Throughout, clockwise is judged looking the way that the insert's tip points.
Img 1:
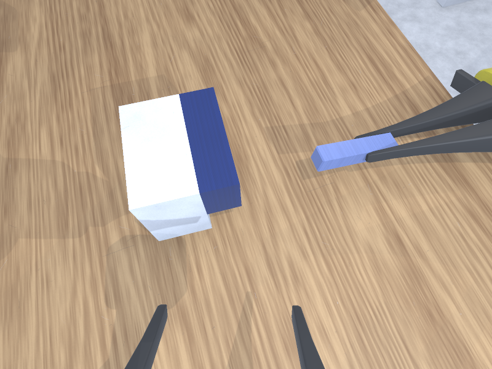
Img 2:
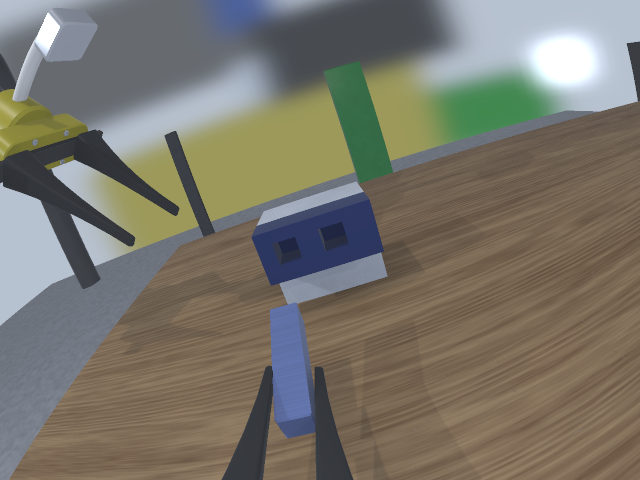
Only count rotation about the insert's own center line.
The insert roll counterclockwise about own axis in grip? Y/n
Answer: yes
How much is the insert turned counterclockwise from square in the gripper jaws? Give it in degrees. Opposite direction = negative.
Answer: 16
